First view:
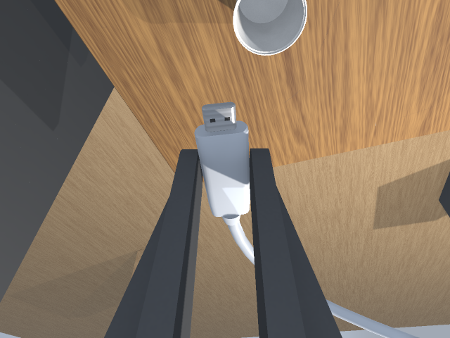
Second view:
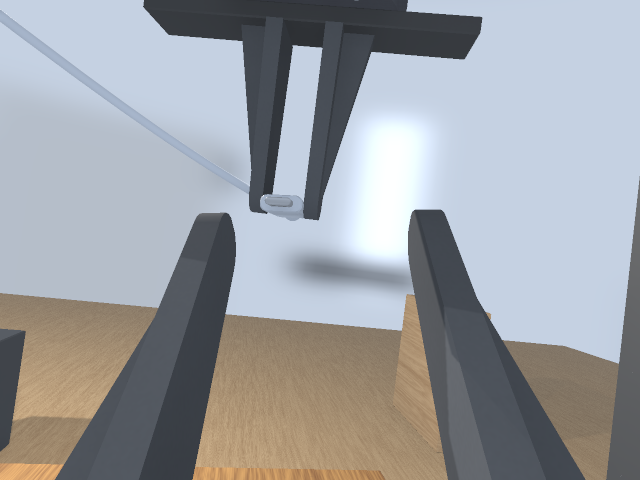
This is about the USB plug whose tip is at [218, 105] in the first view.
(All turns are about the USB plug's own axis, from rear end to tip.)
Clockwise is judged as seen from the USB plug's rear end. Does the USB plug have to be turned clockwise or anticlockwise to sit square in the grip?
anticlockwise
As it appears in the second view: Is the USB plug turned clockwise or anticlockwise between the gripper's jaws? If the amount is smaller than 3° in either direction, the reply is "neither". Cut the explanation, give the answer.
anticlockwise
